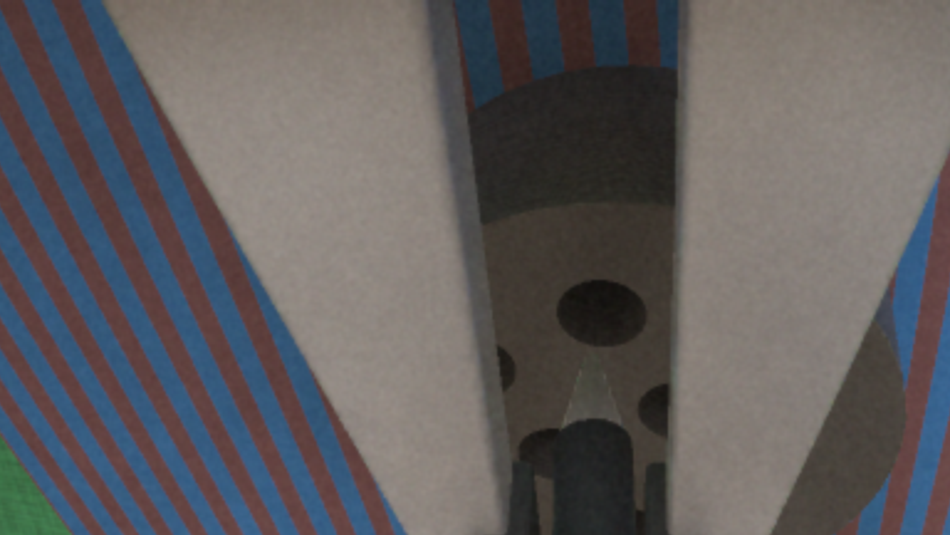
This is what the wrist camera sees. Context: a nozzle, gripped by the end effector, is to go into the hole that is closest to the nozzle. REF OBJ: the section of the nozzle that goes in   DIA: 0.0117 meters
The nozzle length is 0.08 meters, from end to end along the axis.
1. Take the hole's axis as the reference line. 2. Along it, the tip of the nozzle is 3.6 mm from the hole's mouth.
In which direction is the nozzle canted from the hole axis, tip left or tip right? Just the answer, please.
left
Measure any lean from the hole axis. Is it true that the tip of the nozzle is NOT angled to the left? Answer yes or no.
no
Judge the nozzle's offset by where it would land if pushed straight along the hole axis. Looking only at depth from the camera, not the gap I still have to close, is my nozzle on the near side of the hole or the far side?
It's on the far side.
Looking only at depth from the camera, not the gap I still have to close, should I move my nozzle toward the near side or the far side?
Toward the near side.
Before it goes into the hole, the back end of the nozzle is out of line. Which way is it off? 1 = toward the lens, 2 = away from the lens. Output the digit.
1
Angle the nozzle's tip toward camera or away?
toward
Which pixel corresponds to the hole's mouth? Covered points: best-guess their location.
(601, 314)
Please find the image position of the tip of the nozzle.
(591, 357)
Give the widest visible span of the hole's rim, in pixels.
91 px
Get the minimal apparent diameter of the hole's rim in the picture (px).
66 px
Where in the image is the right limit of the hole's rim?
(646, 319)
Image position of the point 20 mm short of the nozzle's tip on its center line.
(592, 437)
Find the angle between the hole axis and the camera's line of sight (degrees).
41.5°
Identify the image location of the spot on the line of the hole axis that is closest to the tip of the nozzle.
(600, 327)
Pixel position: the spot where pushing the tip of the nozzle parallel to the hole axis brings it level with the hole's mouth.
(592, 343)
